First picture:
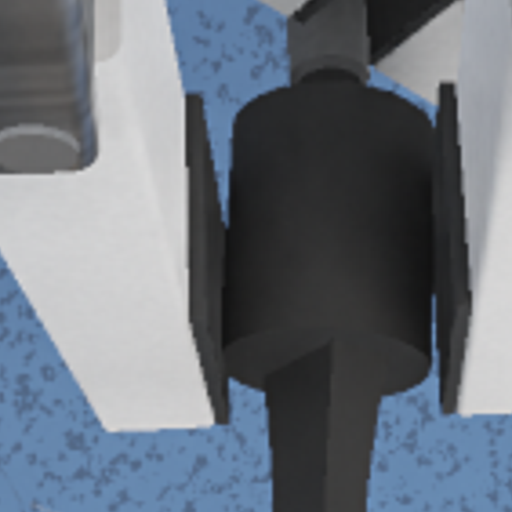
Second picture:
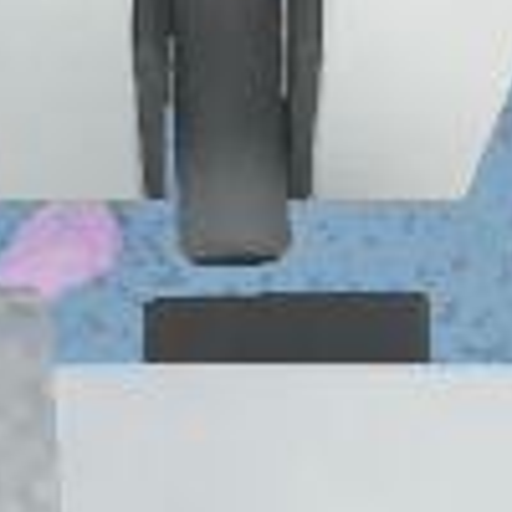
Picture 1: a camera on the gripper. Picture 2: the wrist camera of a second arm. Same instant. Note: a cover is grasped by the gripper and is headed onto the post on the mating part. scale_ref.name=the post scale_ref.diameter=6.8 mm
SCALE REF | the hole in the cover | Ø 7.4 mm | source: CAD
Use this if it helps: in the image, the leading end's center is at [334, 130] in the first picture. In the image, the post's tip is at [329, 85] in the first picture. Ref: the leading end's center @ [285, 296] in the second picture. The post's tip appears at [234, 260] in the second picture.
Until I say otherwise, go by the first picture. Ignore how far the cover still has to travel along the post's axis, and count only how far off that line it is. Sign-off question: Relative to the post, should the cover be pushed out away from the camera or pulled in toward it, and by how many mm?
In toward the camera, 4.0 mm

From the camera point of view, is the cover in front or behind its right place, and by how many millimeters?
Behind, 4.0 mm

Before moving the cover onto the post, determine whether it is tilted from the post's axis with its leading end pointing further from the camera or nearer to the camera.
Nearer

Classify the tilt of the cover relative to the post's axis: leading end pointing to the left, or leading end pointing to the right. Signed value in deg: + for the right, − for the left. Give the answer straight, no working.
5

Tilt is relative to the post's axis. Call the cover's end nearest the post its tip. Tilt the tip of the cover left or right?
Left

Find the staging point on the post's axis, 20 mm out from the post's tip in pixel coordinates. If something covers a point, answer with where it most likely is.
[340, 301]

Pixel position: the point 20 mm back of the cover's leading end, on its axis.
[325, 350]

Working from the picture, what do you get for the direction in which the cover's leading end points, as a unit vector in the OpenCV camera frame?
[0.03, -0.95, 0.30]

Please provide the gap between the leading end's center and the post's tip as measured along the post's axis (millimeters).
1.9

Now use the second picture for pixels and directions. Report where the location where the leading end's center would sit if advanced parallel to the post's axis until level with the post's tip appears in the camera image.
[284, 264]

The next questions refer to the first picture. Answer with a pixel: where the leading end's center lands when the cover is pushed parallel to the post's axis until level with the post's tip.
[333, 111]
